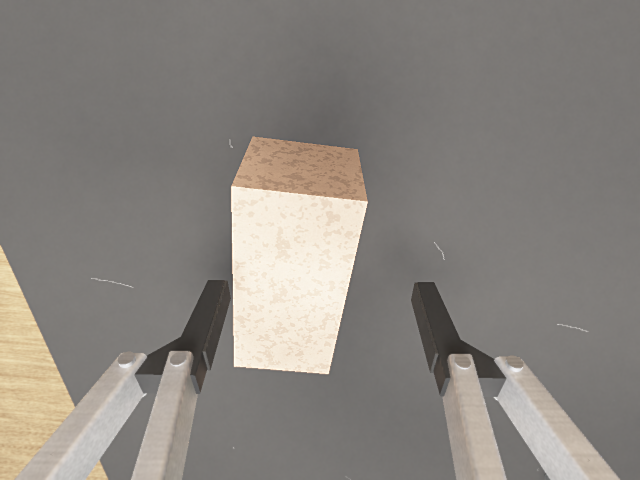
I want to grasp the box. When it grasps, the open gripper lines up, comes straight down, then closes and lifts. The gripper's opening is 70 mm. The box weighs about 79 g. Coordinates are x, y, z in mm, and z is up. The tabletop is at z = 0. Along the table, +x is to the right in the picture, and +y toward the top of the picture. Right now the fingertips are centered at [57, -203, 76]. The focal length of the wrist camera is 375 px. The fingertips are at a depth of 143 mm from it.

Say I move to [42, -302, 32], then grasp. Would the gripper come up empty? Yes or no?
Yes

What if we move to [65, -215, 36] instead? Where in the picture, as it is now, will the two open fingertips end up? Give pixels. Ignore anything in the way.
[266, 252] and [409, 253]

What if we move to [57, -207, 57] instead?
[239, 267] and [402, 268]

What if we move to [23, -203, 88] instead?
[127, 314] and [323, 316]

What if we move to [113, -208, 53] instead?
[369, 264] and [528, 265]

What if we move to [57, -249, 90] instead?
[237, 393] and [403, 395]

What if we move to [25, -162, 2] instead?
[183, 120] and [329, 122]

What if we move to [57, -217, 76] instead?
[234, 314] and [407, 316]

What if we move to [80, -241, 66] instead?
[295, 336] and [446, 338]
